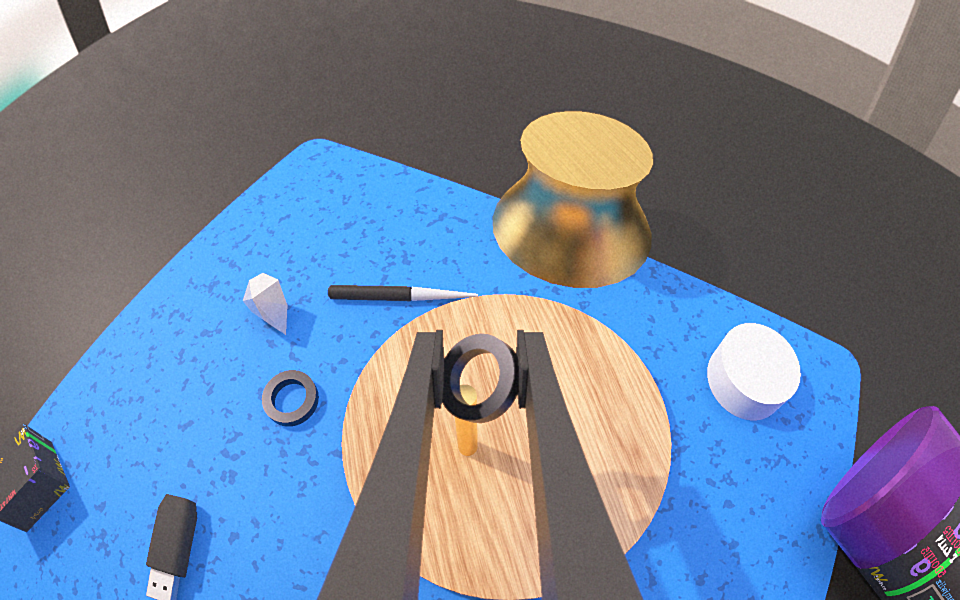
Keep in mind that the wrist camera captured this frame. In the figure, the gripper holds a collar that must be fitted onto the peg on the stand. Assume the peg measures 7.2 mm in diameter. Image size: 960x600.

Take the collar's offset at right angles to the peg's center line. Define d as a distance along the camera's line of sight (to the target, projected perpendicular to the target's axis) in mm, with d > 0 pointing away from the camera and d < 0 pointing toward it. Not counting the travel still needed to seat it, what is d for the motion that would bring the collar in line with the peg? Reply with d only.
-0.7
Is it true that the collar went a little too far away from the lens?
Yes
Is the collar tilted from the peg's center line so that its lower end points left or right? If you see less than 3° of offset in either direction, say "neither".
right
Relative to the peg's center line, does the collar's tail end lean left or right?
left
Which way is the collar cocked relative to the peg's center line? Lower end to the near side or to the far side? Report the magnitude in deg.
10.8° to the far side
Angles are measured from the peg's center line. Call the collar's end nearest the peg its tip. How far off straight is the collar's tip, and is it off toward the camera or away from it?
10.8°, away from the camera
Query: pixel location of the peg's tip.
(464, 395)
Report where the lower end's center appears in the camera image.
(483, 380)
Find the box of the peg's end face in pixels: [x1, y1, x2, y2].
[452, 384, 476, 406]
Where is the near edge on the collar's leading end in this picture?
(488, 422)
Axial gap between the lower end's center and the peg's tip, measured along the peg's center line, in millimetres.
7.8 mm
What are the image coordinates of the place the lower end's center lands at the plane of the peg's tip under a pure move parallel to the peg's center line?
(483, 392)
